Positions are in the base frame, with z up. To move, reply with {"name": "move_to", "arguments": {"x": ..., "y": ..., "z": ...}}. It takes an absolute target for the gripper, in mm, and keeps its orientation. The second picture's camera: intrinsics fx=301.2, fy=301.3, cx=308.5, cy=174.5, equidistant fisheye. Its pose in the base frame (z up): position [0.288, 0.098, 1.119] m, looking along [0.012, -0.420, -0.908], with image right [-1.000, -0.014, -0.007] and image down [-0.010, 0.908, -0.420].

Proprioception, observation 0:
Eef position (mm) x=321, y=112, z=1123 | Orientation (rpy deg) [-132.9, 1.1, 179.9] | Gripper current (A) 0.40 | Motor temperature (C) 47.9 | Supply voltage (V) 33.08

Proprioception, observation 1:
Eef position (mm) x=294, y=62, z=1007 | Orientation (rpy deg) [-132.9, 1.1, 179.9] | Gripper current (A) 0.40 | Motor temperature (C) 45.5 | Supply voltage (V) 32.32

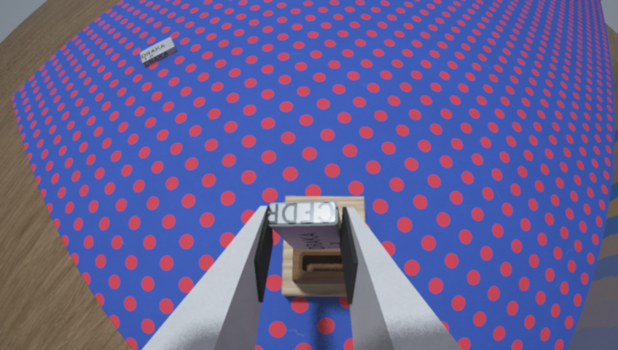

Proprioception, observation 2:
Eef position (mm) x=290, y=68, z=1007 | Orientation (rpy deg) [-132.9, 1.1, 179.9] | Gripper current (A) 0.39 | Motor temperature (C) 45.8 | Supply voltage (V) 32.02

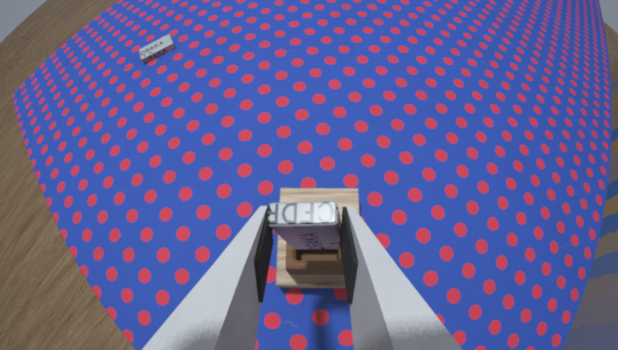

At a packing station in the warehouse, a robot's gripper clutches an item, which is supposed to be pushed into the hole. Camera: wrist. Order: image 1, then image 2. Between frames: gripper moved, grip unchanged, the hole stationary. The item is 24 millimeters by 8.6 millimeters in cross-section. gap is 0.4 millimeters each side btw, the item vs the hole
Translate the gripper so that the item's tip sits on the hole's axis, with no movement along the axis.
{"name": "move_to", "arguments": {"x": 290, "y": 68, "z": 1007}}
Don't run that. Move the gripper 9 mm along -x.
{"name": "move_to", "arguments": {"x": 281, "y": 68, "z": 1007}}
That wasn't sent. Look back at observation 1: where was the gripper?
x=294, y=62, z=1007
